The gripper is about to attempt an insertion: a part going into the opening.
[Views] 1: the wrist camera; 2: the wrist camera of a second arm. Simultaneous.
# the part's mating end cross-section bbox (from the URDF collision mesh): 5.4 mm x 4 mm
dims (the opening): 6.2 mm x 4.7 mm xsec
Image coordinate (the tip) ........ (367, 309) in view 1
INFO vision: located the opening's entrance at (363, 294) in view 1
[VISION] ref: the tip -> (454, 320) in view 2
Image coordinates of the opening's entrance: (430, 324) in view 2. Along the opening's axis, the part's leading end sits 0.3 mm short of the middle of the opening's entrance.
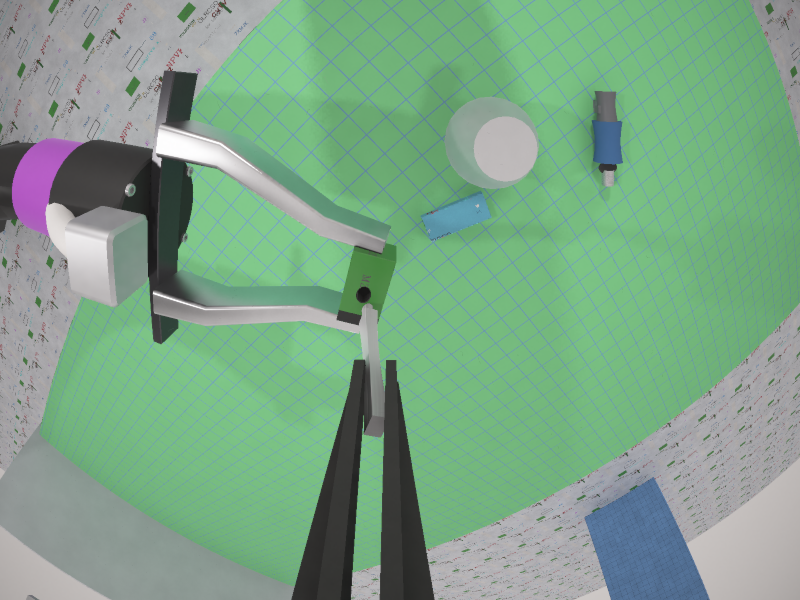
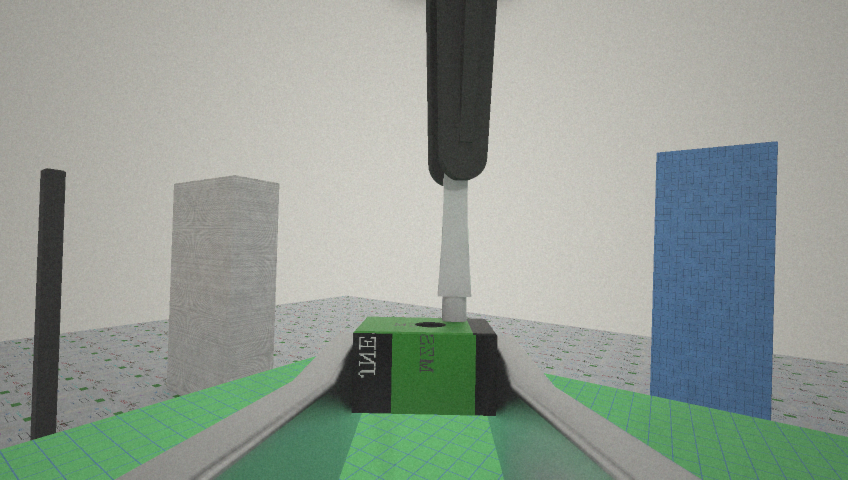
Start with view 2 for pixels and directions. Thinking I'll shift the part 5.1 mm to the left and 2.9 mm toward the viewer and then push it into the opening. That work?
No. Swing the part's back end 6° toward the viewer, pivoting on its tip. Roll it 4° anticlockwise, as seen from its back end. Then make that move, and guide it straight in.
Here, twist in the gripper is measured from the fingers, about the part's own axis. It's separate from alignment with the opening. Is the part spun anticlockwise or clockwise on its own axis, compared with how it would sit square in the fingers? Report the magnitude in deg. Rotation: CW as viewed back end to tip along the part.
20° clockwise
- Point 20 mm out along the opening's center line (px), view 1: (359, 324)
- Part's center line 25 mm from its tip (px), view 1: (370, 351)
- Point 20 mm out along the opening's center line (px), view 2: (432, 232)
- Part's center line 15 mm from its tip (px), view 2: (454, 253)
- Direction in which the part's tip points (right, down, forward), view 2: [-0.02, 0.99, -0.10]
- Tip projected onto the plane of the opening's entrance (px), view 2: (454, 322)
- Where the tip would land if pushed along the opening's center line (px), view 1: (367, 309)
